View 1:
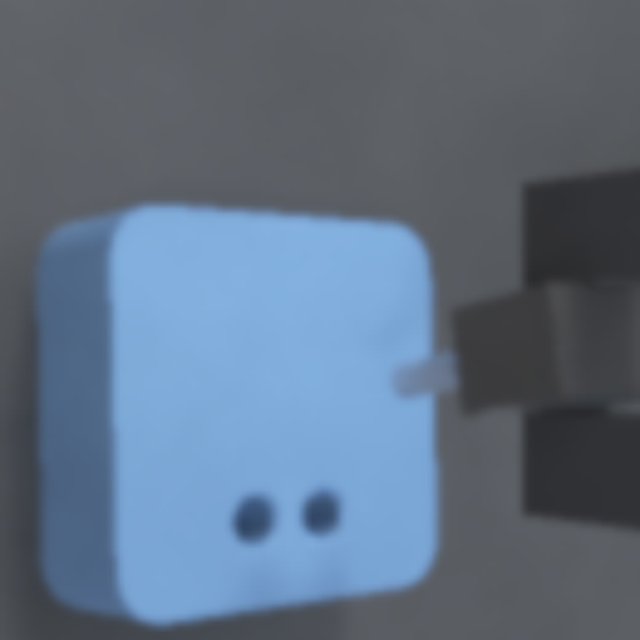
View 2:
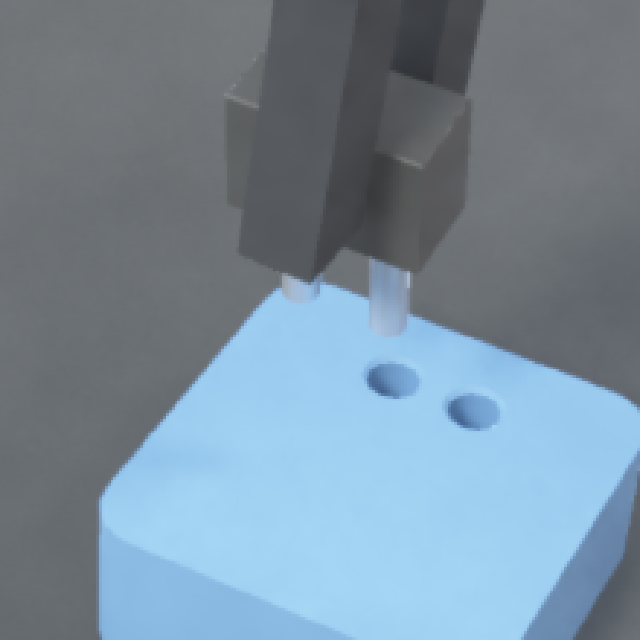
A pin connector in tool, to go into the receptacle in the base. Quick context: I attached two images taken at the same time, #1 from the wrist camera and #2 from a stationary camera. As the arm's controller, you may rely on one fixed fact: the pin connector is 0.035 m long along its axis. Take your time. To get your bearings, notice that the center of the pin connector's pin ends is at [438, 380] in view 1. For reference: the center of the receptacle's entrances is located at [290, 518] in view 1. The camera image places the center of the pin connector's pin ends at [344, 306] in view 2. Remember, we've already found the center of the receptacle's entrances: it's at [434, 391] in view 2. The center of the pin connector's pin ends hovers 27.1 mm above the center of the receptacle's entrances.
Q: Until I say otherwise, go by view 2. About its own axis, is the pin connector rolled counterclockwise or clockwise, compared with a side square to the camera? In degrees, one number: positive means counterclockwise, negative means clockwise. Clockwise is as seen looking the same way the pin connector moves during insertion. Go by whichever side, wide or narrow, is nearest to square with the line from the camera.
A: -26
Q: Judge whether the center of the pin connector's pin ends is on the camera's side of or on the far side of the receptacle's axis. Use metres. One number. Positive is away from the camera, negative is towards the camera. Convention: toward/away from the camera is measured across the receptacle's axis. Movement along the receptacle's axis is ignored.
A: -0.016
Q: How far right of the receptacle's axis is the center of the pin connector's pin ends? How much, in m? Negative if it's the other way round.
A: -0.013
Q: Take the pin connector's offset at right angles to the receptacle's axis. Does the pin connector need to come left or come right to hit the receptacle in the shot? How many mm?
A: Right, 13 mm
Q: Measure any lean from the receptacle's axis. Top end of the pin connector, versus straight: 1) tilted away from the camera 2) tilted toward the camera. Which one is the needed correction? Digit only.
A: 1
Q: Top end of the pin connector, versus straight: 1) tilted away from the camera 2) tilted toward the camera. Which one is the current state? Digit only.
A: 2
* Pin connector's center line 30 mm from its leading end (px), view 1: [601, 346]
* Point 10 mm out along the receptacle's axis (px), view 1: [332, 521]
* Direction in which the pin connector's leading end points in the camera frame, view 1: [-0.68, 0.16, 0.72]
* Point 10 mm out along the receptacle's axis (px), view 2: [440, 335]
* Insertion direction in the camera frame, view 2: [-0.08, 0.77, 0.63]
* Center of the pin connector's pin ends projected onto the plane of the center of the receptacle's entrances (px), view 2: [330, 464]
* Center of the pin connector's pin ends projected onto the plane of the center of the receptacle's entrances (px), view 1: [318, 385]
